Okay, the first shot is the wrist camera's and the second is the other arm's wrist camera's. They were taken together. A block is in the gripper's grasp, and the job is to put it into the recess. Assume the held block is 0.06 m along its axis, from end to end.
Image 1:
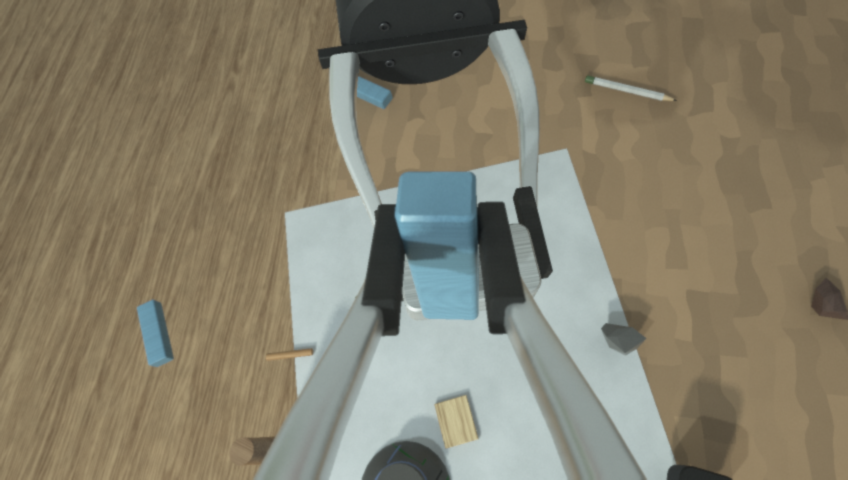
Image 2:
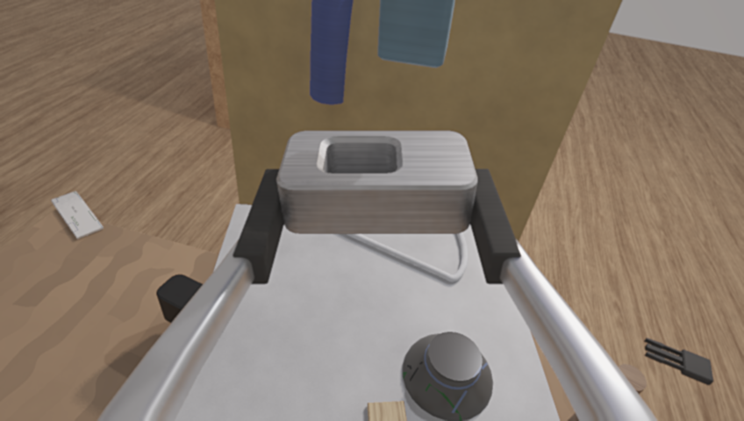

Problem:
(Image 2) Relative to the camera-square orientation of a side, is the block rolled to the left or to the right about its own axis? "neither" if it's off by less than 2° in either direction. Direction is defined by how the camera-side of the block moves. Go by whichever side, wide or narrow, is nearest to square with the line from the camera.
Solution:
Left
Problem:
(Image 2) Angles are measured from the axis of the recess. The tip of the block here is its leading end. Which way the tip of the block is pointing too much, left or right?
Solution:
It points too much to the left.
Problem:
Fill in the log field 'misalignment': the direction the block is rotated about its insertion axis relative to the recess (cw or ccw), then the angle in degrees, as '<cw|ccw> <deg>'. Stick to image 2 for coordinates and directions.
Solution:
cw 12
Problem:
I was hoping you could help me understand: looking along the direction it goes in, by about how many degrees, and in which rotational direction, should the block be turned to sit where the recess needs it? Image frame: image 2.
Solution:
12° counterclockwise
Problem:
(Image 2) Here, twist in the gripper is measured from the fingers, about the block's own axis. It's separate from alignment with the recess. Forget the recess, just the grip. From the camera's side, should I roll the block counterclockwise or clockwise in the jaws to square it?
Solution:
counterclockwise
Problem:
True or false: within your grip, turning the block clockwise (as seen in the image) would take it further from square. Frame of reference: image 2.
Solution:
True
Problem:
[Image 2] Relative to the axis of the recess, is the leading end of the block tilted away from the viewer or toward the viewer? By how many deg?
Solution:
9° away
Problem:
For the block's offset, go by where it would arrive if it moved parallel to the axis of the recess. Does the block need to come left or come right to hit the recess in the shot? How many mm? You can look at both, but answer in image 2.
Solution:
Left, 14.0 mm
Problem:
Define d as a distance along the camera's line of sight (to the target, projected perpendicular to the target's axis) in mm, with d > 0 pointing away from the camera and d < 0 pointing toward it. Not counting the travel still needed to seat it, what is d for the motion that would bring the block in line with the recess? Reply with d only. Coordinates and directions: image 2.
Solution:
-17.4
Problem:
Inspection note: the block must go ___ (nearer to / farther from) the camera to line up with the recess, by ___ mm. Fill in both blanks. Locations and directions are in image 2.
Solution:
Nearer to, 17.4 mm
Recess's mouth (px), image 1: (480, 265)
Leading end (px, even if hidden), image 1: (451, 300)
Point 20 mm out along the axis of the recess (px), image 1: (484, 246)
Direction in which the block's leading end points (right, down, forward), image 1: [0.09, 0.52, 0.85]
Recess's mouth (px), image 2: (360, 153)
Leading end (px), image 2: (412, 52)
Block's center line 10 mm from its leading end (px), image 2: (416, 17)
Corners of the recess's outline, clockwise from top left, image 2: (326, 138), (395, 138), (397, 170), (321, 170)
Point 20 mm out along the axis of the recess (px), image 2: (358, 85)
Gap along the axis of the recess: 21.8 mm
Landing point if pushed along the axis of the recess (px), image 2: (409, 123)
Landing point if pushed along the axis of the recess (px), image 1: (450, 316)
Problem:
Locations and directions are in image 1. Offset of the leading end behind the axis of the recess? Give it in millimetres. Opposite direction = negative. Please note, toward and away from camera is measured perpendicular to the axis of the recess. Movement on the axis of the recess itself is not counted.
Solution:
-20.6
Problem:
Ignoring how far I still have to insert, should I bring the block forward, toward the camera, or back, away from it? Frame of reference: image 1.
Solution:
I should bring it back.
